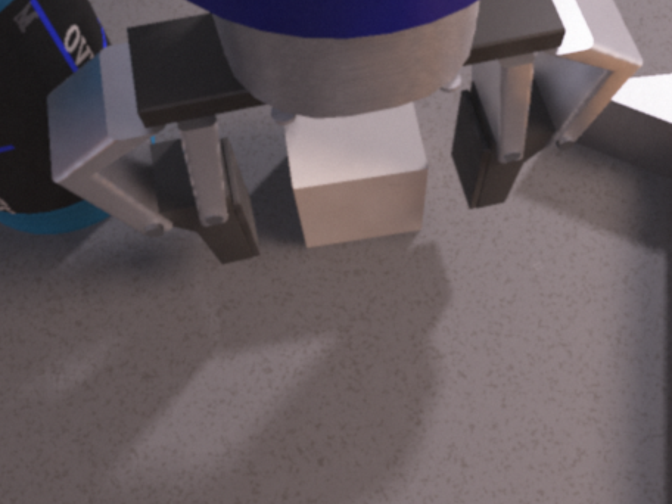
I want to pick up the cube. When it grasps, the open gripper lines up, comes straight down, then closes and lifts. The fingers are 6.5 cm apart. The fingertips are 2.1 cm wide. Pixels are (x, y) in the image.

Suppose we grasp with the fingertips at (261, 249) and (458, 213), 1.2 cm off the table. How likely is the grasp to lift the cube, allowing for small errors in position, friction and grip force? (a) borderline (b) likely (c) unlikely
b
